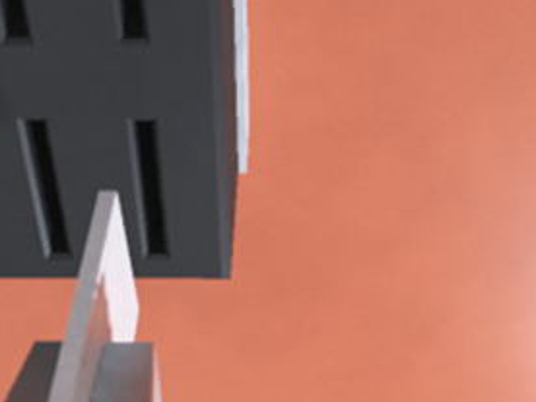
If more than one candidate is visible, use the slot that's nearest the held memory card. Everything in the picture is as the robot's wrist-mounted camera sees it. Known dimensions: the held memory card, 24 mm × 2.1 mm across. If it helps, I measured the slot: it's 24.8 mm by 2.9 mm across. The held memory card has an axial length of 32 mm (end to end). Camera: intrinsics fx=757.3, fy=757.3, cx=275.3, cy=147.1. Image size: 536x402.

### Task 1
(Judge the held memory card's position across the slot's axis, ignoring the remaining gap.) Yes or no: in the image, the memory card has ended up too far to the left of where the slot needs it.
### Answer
Yes
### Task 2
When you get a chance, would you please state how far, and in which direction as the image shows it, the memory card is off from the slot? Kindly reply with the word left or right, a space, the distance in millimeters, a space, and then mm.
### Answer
left 2 mm
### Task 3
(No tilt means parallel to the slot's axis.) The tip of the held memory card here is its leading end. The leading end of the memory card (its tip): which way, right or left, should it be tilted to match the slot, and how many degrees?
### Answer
Right, 3°
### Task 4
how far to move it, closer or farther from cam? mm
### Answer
farther, 1 mm
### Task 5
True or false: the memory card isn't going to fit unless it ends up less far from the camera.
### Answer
False
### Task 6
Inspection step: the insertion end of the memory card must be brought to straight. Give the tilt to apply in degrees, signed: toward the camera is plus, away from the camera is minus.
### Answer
-10°
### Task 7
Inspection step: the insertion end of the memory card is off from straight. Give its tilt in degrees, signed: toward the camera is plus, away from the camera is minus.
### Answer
10°
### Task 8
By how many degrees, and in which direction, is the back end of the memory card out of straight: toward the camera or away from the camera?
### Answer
10°, away from the camera
